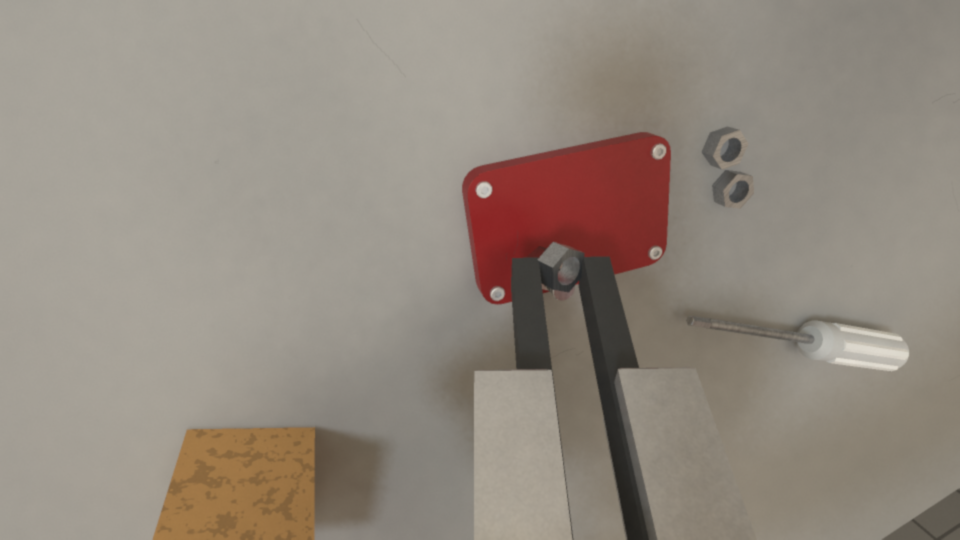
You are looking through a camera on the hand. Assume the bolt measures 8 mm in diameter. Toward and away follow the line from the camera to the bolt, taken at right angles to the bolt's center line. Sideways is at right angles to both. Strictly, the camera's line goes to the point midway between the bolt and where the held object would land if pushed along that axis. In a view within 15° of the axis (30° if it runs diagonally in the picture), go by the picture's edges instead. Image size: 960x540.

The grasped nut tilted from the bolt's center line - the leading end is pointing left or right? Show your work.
Leading end at (552, 263)
10 mm back along its center line: (576, 274)
If it were straight, that would be at (566, 277)
The difference has a component of 9.5 px right
At about 3.5 px/mm, that's 9.5 / 3.5 = 2.7 mm
Its back end leans asin(2.7 / 10) = 16° that way, so its leading end points left
Answer: Left

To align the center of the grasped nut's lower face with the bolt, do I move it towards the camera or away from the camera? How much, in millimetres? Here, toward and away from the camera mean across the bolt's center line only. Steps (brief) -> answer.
Leading end at (552, 263), bolt at (564, 290)
Gap along the axis ≈ 3.4 mm
Pushed straight on, it lands at (548, 258)
Its miss has a component of 34.0 px towards the camera
Scale that way ≈ 2.59 px/mm
Offset = 34.0 / 2.59 = 13.1 mm
Answer: Away, 13.1 mm

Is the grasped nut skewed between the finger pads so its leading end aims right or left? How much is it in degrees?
Left, 36 degrees

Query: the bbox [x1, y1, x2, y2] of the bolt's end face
[553, 279, 575, 301]

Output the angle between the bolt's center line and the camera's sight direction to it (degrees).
38 degrees

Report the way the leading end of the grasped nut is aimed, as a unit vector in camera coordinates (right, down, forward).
[-0.59, -0.34, 0.73]

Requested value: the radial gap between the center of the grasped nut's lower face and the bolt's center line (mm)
13.5 mm
